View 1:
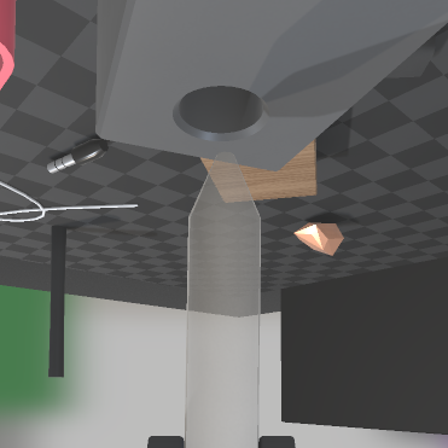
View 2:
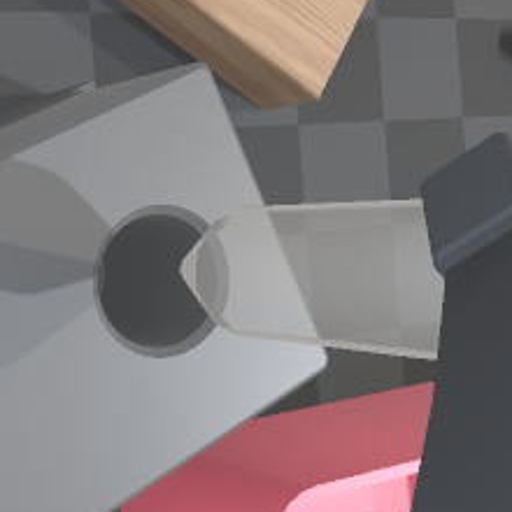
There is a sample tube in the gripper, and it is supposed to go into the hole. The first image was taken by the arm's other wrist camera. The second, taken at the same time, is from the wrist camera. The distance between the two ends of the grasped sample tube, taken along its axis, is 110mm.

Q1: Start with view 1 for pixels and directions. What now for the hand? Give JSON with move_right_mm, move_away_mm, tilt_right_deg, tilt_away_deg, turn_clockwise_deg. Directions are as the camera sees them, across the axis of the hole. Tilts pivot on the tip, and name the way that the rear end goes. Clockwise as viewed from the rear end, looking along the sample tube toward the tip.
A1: {"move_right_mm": -1.3, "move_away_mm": -1.8, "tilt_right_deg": 1, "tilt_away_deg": 0, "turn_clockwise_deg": 0}
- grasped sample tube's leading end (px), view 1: (225, 156)
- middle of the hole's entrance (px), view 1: (221, 116)
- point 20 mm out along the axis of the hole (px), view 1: (221, 187)
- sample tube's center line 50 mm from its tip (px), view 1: (223, 335)
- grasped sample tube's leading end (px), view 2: (193, 268)
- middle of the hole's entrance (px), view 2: (163, 280)
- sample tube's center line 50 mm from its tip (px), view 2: (380, 276)
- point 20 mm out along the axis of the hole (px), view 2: (221, 283)
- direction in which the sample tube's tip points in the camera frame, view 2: [-0.55, 0.04, 0.83]
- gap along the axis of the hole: 10.3 mm
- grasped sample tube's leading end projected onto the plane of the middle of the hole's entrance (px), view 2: (165, 268)
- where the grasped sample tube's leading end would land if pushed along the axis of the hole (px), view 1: (225, 120)
